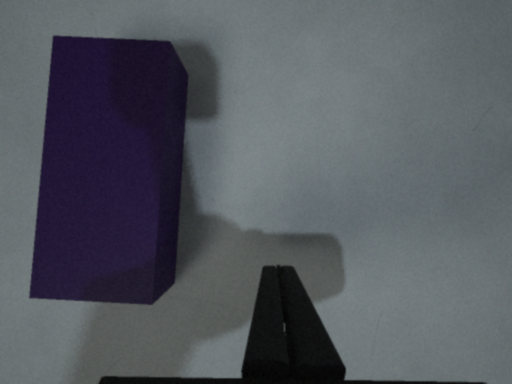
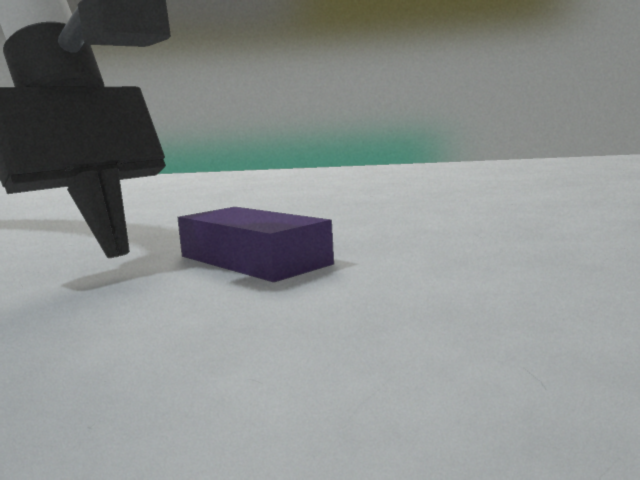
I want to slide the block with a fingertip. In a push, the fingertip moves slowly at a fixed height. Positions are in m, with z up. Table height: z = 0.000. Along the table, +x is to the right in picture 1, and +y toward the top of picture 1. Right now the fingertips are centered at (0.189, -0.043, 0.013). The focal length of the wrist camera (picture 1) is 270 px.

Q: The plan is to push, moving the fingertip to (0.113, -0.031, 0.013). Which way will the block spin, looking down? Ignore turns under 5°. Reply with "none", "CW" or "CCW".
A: CW

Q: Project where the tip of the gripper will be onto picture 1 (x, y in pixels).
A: (115, 245)

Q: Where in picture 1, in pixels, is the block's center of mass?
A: (119, 171)

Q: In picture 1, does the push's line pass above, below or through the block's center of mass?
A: Below it
